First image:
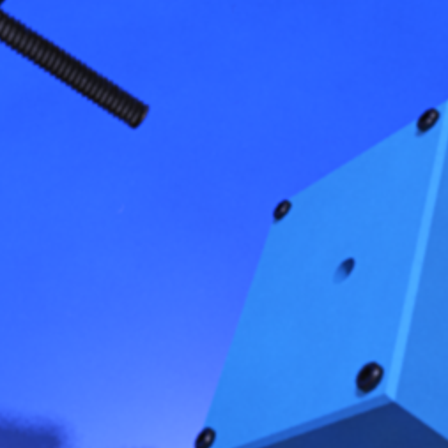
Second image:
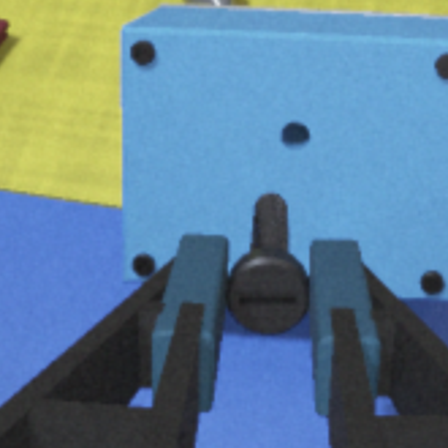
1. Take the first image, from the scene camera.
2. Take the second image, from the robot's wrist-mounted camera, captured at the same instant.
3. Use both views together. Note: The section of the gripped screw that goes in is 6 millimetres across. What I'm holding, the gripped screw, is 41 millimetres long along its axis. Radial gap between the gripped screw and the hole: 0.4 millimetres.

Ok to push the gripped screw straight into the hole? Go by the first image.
No. Swing the gripped screw's rear end 4° up in the image and 4° away from the camera, pivoting on its tip. Then slide it straight in.

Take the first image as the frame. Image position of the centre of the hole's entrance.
[343, 270]

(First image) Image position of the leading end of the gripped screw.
[141, 117]

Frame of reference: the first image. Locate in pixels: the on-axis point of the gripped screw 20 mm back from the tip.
[54, 60]

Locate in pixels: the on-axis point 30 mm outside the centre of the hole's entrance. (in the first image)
[235, 189]

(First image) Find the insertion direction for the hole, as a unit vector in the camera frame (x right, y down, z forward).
[0.77, 0.56, 0.31]

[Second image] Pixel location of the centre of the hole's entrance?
[295, 136]

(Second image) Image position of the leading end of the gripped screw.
[271, 208]

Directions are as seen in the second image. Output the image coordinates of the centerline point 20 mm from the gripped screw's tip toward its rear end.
[269, 246]

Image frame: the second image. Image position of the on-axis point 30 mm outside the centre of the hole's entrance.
[283, 171]

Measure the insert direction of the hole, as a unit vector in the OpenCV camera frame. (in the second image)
[0.09, -0.20, 0.97]

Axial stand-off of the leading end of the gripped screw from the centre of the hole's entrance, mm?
54 mm

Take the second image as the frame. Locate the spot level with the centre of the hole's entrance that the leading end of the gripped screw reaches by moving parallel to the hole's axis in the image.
[295, 135]

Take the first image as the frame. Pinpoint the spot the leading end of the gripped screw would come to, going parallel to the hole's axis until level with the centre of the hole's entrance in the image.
[343, 270]
